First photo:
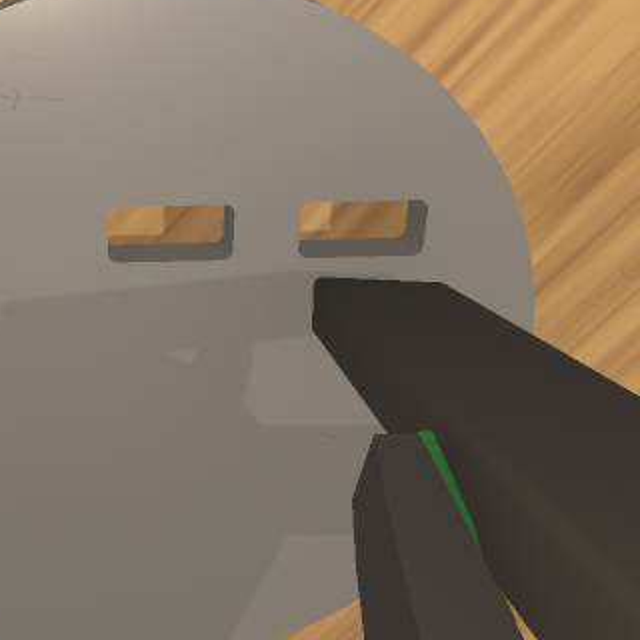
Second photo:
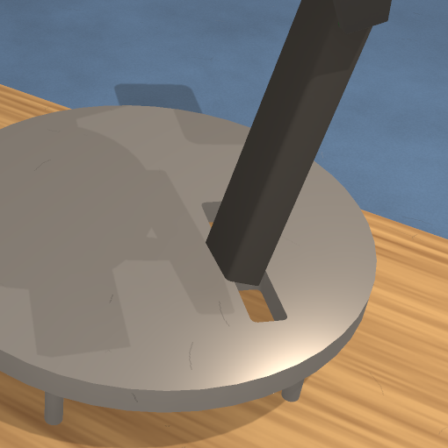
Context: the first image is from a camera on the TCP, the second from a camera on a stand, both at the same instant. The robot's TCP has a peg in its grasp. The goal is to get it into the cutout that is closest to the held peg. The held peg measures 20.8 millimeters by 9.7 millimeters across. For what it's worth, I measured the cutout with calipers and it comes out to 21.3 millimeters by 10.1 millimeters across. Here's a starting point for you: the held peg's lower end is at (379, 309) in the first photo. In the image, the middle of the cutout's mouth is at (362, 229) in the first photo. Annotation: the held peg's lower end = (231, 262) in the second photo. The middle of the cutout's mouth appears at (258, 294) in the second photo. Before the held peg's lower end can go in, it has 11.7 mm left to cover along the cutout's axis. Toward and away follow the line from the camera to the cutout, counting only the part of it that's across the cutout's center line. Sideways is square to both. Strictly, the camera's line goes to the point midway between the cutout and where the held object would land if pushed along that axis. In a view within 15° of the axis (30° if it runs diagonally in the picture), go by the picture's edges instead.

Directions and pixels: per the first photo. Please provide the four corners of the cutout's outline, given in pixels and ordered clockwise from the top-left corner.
(301, 202), (428, 199), (422, 255), (297, 258)

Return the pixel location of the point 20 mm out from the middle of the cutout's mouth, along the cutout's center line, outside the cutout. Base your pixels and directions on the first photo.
(409, 279)

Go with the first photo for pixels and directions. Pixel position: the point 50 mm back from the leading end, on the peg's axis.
(480, 395)

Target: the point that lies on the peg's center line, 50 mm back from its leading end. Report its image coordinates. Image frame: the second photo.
(305, 85)

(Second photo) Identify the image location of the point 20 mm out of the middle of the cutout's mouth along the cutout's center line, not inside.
(270, 237)

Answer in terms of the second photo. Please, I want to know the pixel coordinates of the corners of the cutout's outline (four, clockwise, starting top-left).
(229, 270), (264, 268), (289, 319), (252, 322)

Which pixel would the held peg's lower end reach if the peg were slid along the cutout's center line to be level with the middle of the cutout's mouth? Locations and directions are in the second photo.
(225, 295)

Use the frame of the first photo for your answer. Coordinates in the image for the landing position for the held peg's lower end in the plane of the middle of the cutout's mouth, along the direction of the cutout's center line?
(354, 278)

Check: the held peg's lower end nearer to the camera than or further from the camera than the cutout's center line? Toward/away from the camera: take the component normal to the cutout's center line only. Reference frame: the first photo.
Further

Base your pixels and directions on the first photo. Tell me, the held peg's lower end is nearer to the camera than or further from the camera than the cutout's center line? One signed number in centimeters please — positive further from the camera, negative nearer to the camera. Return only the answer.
0.65

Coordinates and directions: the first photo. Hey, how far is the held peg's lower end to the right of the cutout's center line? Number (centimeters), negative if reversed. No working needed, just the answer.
-0.64

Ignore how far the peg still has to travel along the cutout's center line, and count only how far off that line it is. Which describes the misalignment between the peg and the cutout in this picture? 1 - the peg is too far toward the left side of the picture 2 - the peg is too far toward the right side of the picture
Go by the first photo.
1

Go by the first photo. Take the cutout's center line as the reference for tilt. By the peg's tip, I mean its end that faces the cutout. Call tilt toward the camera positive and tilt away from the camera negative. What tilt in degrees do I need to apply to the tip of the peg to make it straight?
+17.6°

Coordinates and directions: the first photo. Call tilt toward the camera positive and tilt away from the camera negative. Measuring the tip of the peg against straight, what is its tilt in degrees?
-17.6°

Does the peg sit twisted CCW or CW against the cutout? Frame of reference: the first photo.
It sits twisted 1.6° CW.
